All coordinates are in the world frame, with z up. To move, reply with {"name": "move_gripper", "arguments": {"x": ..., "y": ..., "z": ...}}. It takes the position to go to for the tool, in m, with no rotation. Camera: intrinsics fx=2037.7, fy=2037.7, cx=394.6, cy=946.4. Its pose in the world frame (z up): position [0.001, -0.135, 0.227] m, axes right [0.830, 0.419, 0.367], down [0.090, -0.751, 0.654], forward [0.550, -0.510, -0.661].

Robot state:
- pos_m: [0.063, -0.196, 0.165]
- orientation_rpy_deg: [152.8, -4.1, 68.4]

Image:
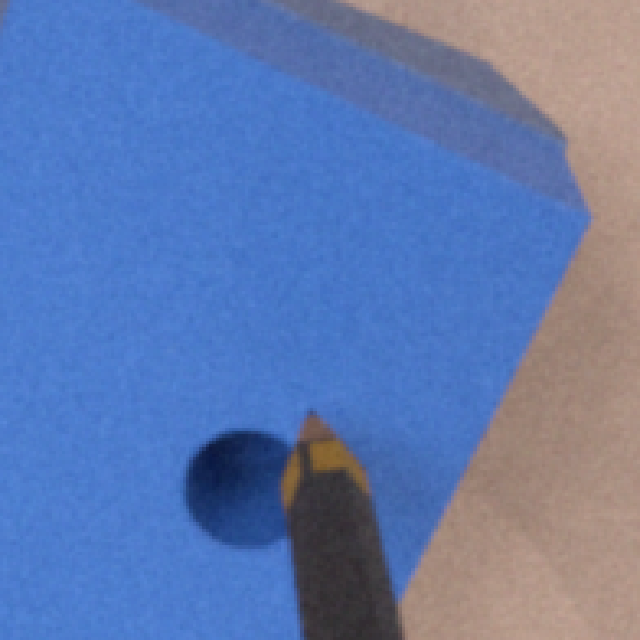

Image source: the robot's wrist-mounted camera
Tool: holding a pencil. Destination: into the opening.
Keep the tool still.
{"name": "move_gripper", "arguments": {"x": 0.063, "y": -0.196, "z": 0.165}}
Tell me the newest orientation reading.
[152.8, -4.1, 68.4]
